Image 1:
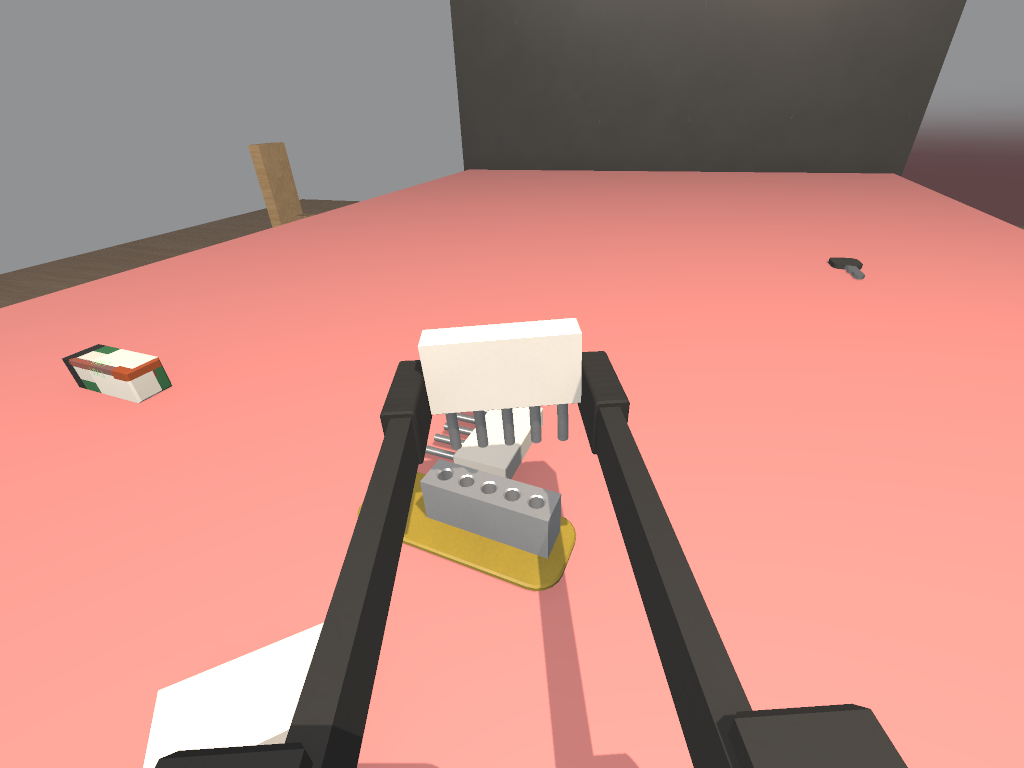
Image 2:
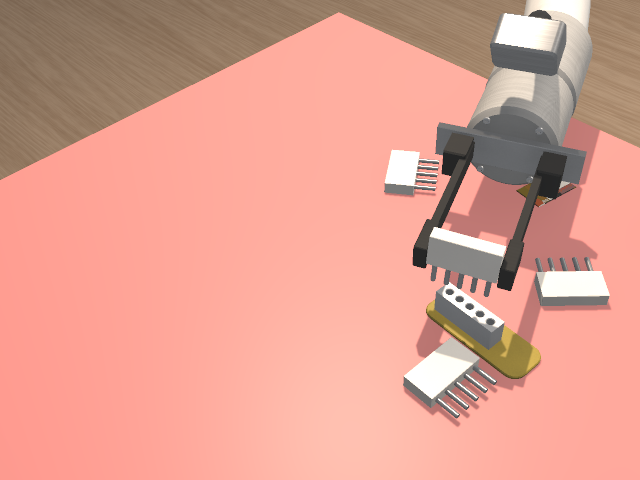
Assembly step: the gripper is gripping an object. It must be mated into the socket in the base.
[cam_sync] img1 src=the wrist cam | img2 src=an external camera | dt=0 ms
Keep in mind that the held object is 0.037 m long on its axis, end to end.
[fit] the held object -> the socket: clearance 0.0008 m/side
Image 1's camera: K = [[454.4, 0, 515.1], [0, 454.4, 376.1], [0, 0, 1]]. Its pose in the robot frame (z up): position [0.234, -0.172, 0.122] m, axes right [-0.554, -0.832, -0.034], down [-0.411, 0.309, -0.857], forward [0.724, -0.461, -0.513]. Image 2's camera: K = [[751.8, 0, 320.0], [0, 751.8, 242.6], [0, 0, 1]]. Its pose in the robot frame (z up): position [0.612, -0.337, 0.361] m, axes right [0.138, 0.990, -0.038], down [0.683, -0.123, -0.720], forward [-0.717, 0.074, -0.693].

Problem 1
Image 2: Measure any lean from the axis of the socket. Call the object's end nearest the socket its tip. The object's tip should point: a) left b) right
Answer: b
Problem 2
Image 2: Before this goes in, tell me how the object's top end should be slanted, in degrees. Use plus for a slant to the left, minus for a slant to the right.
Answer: +2°
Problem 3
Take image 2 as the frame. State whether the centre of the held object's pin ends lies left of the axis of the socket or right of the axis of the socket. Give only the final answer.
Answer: Left
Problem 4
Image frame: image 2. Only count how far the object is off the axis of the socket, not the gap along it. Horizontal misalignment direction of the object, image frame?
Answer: left
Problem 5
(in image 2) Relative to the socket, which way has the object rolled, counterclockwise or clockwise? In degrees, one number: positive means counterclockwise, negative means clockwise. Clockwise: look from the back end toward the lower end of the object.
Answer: 26
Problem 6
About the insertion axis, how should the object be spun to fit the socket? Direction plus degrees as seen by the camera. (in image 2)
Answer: CW 26°
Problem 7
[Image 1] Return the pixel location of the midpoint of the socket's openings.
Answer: (489, 487)
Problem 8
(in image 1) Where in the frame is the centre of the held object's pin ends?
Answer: (509, 442)
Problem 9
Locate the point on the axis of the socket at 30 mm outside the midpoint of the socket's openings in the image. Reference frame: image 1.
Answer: (482, 409)
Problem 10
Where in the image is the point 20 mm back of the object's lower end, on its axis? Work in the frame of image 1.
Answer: (504, 386)
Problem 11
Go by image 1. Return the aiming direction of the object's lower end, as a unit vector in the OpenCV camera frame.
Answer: [0.06, 0.85, 0.53]
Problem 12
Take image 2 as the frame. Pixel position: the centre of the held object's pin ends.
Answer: (459, 287)
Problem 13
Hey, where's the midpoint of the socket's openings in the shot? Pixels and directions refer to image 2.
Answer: (469, 306)
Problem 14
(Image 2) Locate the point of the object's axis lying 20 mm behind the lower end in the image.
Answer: (463, 263)
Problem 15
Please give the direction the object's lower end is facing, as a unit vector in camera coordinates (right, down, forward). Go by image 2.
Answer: [0.00, 0.72, 0.69]
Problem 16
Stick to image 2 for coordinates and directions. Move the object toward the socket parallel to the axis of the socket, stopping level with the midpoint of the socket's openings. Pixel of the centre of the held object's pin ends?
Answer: (456, 305)
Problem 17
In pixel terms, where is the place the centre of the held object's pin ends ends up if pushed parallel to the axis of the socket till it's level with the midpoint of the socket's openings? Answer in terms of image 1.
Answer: (511, 481)
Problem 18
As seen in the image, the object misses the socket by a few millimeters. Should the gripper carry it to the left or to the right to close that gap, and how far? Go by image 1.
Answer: To the left, 7.3 mm
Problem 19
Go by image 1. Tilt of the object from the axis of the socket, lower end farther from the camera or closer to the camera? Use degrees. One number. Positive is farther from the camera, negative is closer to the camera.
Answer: 1
